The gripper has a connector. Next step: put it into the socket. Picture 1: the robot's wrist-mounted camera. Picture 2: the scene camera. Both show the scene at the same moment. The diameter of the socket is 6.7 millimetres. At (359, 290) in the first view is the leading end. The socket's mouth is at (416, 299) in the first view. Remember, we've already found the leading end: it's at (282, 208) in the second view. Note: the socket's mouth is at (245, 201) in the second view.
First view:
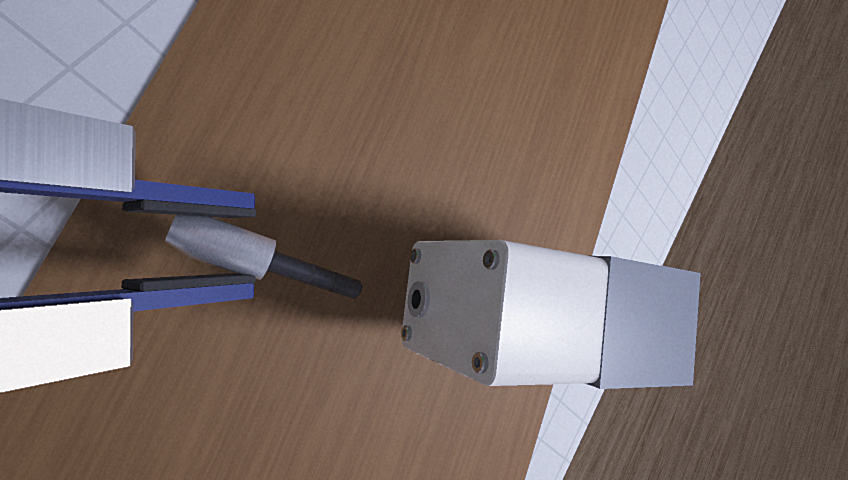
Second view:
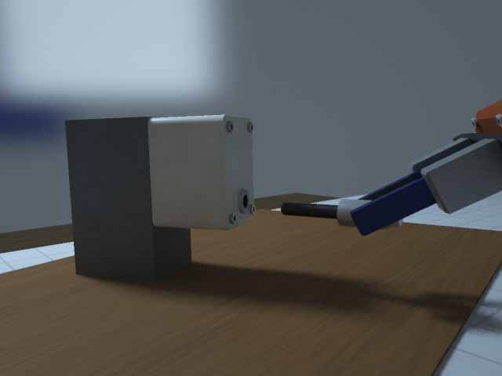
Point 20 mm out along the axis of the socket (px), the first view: (360, 294)
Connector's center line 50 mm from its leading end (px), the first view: (194, 235)
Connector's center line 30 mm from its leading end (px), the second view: (342, 212)
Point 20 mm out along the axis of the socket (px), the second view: (283, 202)
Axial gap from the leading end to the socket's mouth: 19.7 mm
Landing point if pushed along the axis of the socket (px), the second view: (244, 207)
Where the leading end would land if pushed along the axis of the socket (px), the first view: (412, 295)
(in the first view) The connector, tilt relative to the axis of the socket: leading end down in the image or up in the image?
Down
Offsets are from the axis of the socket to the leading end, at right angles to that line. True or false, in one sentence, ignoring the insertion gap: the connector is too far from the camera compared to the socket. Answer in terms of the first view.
True, it is too far from the camera.
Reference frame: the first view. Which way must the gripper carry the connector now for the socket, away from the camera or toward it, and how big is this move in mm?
Toward the camera, 2.7 mm.
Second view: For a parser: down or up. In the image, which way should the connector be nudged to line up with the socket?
up
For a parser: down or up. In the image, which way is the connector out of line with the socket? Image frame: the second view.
down
